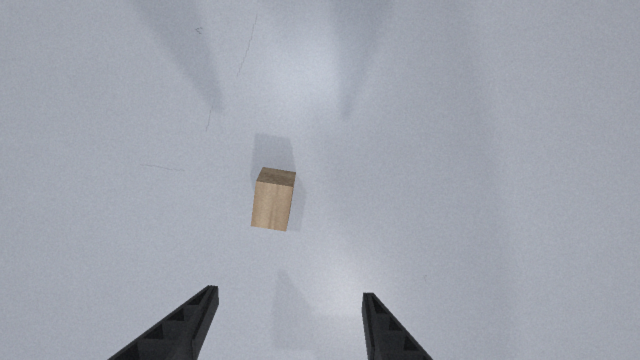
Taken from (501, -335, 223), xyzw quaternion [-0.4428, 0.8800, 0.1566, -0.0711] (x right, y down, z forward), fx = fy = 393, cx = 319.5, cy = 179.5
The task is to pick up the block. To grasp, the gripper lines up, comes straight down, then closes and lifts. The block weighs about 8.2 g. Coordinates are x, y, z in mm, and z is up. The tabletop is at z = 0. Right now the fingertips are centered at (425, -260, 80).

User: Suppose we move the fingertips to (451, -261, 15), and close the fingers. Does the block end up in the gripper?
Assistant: Yes.

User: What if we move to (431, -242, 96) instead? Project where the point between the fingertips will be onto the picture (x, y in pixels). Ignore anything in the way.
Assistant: (243, 333)

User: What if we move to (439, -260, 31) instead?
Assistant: (282, 223)

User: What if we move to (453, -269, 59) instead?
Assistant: (270, 218)

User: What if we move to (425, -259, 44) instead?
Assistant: (295, 255)
